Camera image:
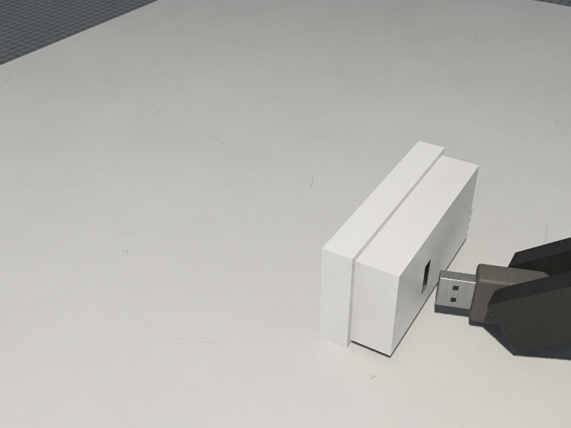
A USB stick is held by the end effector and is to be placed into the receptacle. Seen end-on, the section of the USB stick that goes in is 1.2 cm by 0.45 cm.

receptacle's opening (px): x=425, y=277
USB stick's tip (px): x=437, y=287
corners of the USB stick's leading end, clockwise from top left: x=440, y=269, x=439, y=278, x=435, y=304, x=435, y=296
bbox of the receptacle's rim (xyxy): [421, 258, 430, 295]
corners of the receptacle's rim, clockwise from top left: x=430, y=258, x=426, y=286, x=421, y=295, x=425, y=266
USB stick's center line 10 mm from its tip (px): x=467, y=291
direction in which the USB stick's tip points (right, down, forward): [-0.98, -0.12, 0.16]
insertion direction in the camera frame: [-0.86, -0.29, 0.42]
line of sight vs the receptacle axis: 77.3°
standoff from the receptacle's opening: 4 mm
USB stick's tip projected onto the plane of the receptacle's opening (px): x=425, y=282
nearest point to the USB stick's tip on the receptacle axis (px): x=438, y=281
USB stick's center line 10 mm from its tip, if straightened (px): x=465, y=297
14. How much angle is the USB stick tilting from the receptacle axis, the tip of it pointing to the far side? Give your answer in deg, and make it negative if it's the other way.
-15.4
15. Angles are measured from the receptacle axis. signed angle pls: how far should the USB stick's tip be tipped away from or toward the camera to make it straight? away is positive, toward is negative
+15.4°
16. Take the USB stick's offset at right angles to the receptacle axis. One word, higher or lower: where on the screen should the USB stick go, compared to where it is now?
higher
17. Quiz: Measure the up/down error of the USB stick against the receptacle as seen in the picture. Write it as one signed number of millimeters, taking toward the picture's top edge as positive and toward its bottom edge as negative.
-2 mm
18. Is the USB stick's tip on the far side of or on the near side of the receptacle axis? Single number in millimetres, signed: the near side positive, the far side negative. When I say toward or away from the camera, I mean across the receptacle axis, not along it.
-2
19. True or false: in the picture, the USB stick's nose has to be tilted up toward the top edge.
True
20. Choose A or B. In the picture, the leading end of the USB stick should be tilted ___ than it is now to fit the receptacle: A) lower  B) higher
B
